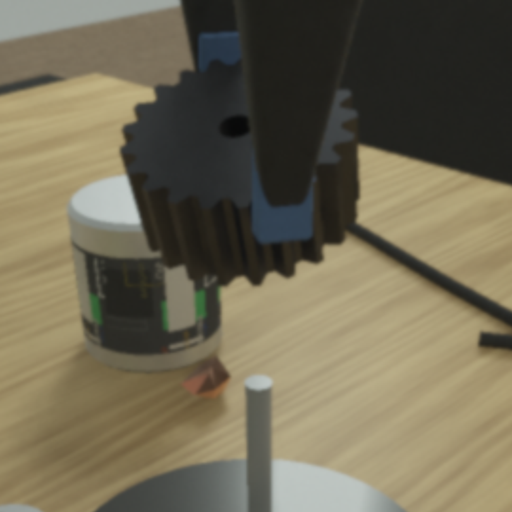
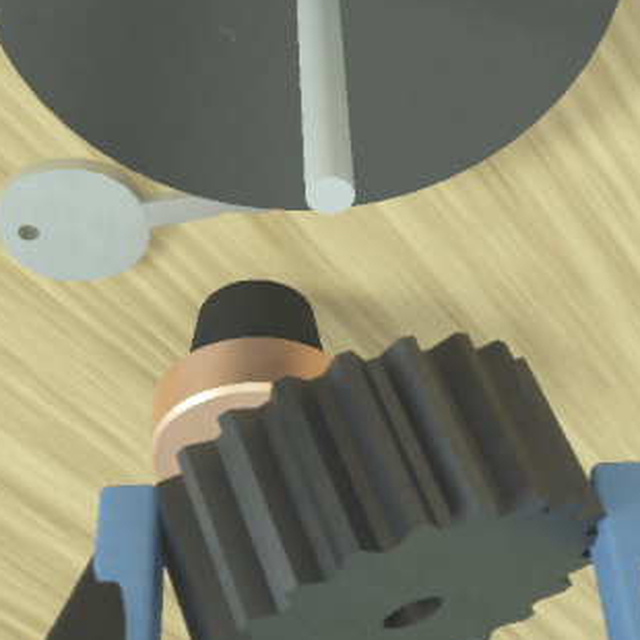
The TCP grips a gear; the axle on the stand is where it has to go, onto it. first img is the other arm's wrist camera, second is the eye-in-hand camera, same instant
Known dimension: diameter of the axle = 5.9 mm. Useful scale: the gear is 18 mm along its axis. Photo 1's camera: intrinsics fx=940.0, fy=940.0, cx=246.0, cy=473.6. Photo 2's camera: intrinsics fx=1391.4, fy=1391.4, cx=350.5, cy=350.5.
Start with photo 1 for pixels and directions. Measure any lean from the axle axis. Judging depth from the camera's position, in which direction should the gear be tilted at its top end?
Away from the camera's position

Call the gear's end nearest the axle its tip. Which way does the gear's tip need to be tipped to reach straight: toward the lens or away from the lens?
Toward the lens, by 20°.

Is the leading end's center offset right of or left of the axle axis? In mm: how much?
1.3 mm left

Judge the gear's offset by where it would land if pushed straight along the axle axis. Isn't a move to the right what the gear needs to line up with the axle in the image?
Yes

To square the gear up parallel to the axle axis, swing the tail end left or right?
Right

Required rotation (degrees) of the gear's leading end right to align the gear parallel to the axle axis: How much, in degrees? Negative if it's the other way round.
-7
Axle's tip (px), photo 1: [258, 382]
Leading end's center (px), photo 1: [249, 207]
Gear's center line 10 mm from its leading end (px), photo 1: [242, 163]
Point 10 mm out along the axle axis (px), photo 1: [258, 340]
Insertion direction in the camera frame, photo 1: [0.02, 0.80, 0.59]
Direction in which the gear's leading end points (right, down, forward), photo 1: [0.13, 0.54, 0.83]
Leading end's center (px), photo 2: [345, 455]
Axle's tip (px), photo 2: [330, 196]
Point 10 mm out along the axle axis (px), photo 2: [333, 254]
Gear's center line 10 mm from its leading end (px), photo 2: [382, 541]
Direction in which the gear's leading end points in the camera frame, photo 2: [-0.36, -0.80, 0.48]
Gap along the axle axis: 38.3 mm
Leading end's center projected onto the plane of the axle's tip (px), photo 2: [329, 204]
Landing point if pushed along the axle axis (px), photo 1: [252, 382]

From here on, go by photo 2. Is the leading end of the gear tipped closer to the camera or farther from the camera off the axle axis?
Closer

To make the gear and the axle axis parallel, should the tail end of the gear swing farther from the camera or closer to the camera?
Closer
